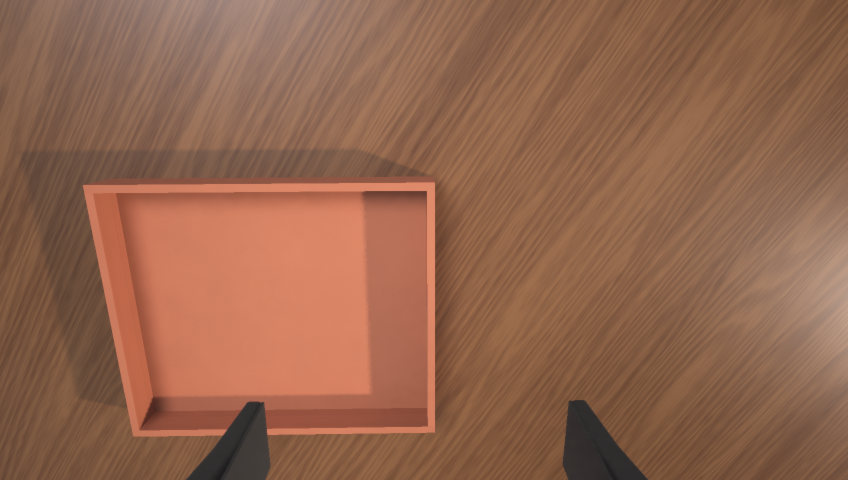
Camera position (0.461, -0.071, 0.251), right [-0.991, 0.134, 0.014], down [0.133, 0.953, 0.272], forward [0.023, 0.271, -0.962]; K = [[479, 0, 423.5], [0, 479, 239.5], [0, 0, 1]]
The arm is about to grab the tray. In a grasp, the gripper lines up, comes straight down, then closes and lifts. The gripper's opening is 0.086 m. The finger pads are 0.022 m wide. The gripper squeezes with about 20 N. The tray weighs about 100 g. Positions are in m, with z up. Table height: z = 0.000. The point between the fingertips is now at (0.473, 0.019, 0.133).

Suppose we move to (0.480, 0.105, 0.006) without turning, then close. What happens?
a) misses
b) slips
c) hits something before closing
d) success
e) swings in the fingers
c

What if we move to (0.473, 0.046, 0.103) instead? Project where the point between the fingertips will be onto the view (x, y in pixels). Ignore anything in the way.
(427, 441)

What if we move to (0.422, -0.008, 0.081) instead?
(541, 263)

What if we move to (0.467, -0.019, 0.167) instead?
(421, 382)
